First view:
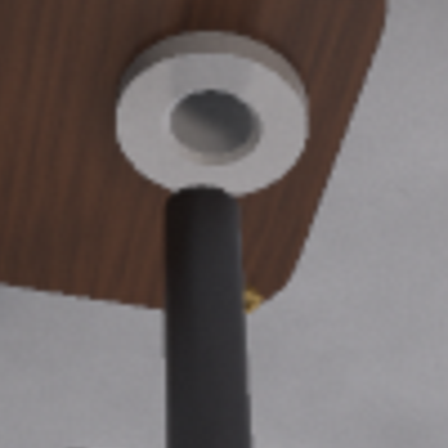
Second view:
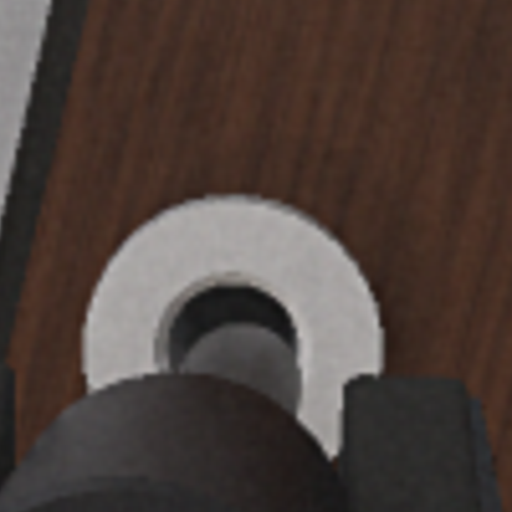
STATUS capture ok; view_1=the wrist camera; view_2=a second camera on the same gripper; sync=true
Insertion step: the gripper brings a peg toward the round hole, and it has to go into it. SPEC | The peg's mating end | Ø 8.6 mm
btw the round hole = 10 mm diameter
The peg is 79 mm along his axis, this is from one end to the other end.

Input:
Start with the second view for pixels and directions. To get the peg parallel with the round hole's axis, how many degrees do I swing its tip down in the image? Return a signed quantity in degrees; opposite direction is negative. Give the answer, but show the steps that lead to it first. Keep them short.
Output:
Tip at [242, 382]
30 mm back along its center line: [209, 466]
If it were straight, that would be at [235, 481]
The difference has a component of 15.9 px up in the image
At about 16.37 px/mm, that's 15.9 / 16.37 = 1.0 mm
Its back end leans asin(1.0 / 30) = 2° that way, so its tip points down in the image
Answer: -2
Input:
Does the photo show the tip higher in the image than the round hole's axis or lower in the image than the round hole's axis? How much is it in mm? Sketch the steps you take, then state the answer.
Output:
Tip at [242, 382], round hole at [232, 350]
Gap along the axis ≈ 12.8 mm
Pushed straight in, it lands at [244, 348]
Its miss has a component of 1.3 px up in the image
Scale that way ≈ 13.11 px/mm
Offset = 1.3 / 13.11 = 0.1 mm
Answer: Higher, 0.1 mm
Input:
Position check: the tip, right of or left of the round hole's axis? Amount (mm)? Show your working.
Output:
Tip at [242, 382], round hole at [232, 350]
Gap along the axis ≈ 12.8 mm
Pushed straight in, it lands at [244, 348]
Its miss has a component of 12.0 px right
Scale that way ≈ 13.35 px/mm
Offset = 12.0 / 13.35 = 0.9 mm
Answer: Right, 0.9 mm
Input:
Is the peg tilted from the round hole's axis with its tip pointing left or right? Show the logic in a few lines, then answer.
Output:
Tip at [242, 382]
30 mm back along its center line: [209, 466]
If it were straight, that would be at [235, 481]
The difference has a component of 25.4 px left
At about 16.79 px/mm, that's 25.4 / 16.79 = 1.5 mm
Its back end leans asin(1.5 / 30) = 3° that way, so its tip points right
Answer: Right
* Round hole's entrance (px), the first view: [211, 128]
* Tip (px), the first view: [201, 206]
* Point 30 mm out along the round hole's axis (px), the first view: [205, 320]
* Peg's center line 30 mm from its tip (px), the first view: [208, 423]
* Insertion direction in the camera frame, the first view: [-0.02, -0.79, 0.62]
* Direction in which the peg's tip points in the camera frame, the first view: [-0.07, -0.81, 0.59]
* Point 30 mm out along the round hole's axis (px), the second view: [224, 437]
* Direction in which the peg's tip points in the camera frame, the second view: [0.03, -0.13, 0.99]
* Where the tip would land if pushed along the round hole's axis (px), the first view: [203, 129]
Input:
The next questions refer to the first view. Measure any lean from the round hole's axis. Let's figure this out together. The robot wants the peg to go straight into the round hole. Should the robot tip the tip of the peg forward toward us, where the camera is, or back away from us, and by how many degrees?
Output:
Back away from us, 2 degrees.
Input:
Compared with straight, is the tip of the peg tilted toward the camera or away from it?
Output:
The tip is tilted 2° toward the camera.
